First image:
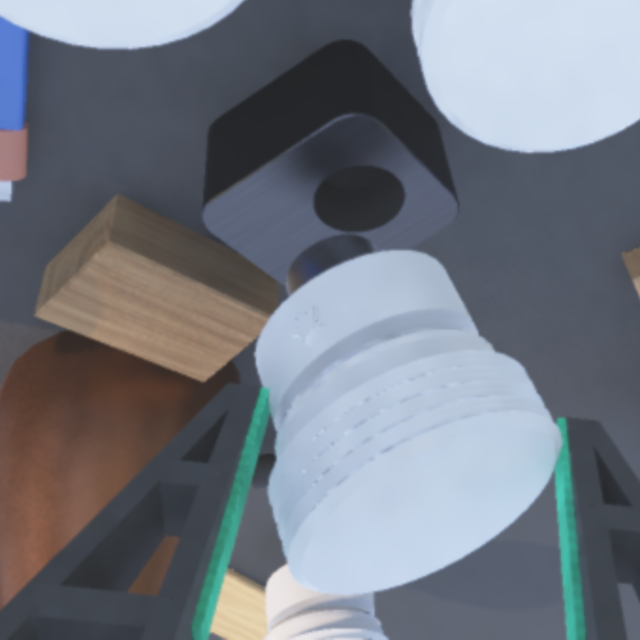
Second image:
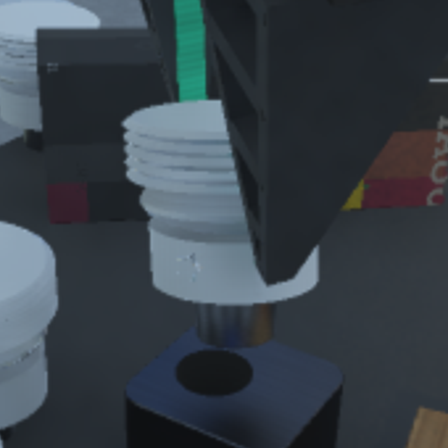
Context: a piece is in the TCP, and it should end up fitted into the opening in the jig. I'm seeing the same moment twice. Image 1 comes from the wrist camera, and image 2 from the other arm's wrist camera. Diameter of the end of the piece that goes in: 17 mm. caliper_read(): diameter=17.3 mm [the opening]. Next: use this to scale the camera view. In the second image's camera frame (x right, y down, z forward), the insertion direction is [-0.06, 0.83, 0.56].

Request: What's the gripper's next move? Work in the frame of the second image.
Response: Tilt the piece's tail end 4° right and 14° closer to the camera, pivoting on its tip. Shift the piece 4.6 mm left and 4.7 mm farther from the camera. Then push it straight in.
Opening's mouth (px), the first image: (359, 199)
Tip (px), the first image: (331, 267)
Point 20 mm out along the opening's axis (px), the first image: (370, 283)
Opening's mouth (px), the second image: (214, 372)
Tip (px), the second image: (236, 334)
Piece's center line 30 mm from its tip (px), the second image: (232, 193)
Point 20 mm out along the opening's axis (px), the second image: (216, 296)
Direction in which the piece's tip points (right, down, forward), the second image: [0.01, 0.94, 0.35]
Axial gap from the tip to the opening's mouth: 13.7 mm
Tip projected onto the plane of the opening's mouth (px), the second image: (234, 385)
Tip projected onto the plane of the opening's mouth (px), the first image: (326, 211)
